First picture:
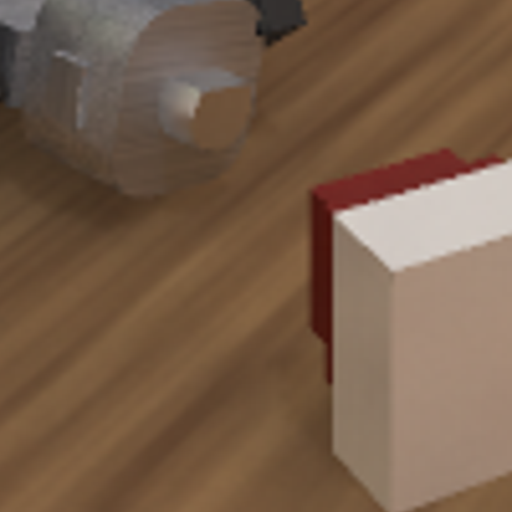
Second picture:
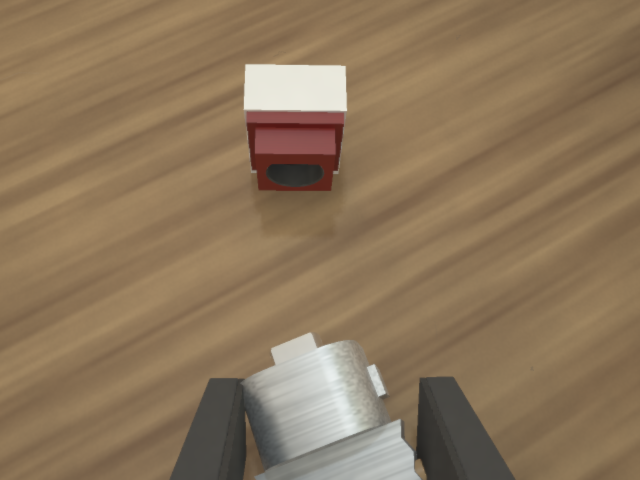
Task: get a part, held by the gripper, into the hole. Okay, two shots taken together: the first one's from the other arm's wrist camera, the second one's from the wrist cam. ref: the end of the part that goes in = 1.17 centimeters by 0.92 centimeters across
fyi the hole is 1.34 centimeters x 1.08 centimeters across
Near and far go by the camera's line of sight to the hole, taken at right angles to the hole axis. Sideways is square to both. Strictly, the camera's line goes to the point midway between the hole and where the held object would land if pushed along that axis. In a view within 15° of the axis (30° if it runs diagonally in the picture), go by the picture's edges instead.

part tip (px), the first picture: [222, 111]
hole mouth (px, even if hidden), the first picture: [379, 237]
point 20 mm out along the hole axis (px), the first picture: [296, 160]
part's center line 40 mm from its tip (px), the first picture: [21, 21]
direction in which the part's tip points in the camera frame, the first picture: [0.74, 0.19, -0.65]
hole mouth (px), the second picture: [295, 173]
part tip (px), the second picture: [294, 342]
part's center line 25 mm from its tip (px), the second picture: [333, 454]
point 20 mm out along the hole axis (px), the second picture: [294, 250]
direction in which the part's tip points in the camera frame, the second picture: [-0.34, -0.87, 0.35]
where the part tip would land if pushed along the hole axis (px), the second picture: [294, 179]
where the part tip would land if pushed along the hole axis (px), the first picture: [379, 260]
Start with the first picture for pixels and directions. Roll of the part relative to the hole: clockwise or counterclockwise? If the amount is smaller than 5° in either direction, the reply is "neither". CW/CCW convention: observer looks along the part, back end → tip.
counterclockwise
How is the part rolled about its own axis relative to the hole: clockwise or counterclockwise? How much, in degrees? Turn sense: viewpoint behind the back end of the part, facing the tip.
counterclockwise, 14°
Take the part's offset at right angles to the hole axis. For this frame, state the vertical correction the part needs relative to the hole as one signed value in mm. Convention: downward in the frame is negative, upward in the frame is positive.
+1.9 mm
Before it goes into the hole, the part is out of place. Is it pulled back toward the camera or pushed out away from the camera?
Pushed out
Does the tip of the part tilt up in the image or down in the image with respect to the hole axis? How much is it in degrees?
up, 15°
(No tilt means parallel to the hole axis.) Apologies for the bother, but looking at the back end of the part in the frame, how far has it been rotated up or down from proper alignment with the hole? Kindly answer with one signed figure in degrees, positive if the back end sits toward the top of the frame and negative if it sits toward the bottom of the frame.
-15°
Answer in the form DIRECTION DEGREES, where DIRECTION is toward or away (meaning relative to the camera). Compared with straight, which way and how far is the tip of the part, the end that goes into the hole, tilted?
away 12
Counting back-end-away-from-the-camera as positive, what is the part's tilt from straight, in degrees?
-12 degrees
